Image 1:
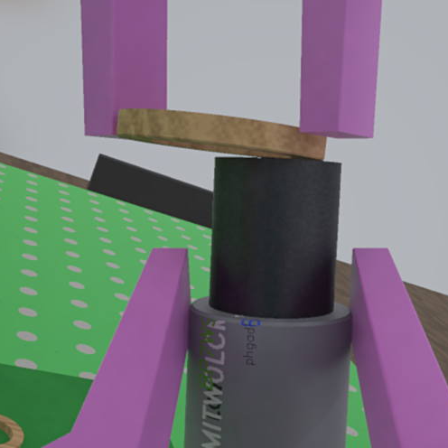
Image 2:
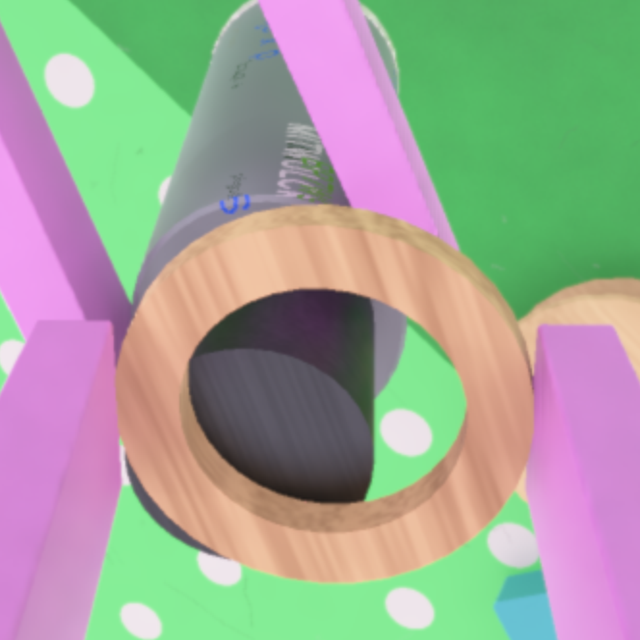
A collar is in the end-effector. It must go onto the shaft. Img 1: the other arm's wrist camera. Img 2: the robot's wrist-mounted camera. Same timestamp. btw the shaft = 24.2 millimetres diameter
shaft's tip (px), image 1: (278, 160)
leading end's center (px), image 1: (221, 149)
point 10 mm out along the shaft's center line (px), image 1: (280, 107)
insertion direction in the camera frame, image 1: [-0.05, 1.00, 0.07]
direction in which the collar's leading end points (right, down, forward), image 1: [-0.11, 0.99, 0.06]
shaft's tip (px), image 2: (249, 459)
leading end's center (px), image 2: (326, 389)
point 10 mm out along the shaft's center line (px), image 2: (240, 519)
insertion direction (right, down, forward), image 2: [0.03, -0.43, 0.90]
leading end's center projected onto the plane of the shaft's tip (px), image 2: (327, 382)
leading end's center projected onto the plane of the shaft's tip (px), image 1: (221, 156)
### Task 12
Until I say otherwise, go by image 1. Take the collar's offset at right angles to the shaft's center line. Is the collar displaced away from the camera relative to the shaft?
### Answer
No
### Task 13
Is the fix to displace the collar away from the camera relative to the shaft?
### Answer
Yes
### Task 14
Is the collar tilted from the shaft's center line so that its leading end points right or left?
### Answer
left
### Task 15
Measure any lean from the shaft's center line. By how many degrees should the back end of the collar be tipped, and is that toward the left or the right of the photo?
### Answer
3.9°, toward the left.
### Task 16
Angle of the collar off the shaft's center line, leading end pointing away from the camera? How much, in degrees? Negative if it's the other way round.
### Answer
-0.1
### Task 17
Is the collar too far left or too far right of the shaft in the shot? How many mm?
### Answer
Left, 10.7 mm
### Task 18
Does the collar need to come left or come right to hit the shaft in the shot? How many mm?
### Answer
Right, 10.7 mm
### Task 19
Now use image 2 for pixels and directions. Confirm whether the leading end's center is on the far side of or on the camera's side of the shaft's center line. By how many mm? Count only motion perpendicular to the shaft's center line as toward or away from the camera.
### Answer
camera's side, 9.4 mm
